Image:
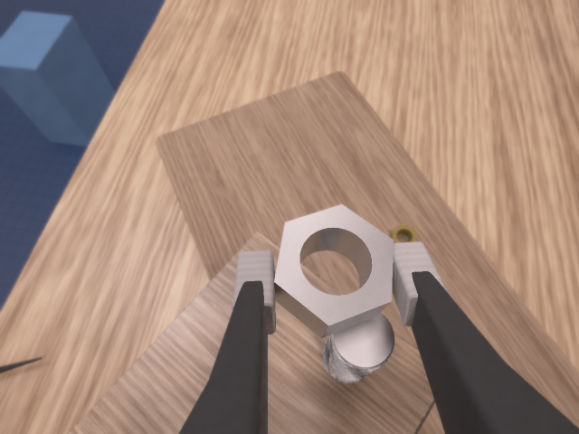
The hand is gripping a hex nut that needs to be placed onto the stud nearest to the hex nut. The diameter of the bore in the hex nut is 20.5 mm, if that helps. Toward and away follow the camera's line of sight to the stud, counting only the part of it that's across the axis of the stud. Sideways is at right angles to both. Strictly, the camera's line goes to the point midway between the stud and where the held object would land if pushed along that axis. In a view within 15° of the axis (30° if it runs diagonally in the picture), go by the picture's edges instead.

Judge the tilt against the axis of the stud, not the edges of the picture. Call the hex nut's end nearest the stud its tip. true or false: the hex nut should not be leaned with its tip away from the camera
false
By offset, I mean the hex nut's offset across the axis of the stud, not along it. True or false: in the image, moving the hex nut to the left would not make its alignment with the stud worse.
False
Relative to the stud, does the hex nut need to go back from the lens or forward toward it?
Forward toward the lens, 11 mm.
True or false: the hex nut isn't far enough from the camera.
False
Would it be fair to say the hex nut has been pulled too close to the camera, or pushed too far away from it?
pushed
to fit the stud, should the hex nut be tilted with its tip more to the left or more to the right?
right
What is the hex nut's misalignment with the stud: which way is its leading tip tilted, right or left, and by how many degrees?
Left, 3 degrees
